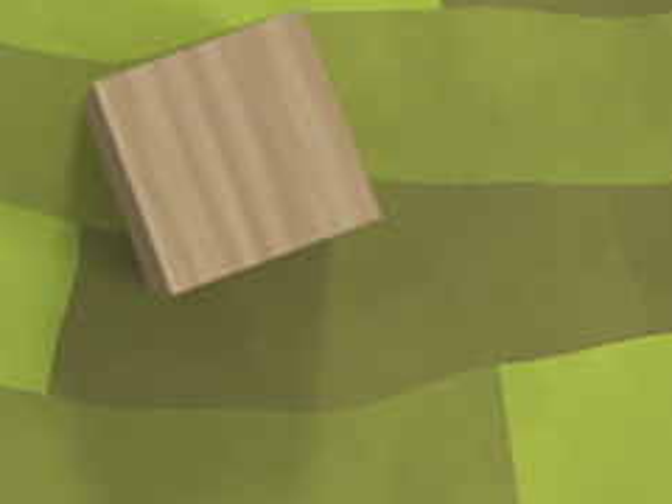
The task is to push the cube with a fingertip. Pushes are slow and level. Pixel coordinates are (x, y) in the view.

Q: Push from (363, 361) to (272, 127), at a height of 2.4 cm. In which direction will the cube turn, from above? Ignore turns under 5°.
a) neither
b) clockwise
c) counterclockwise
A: c
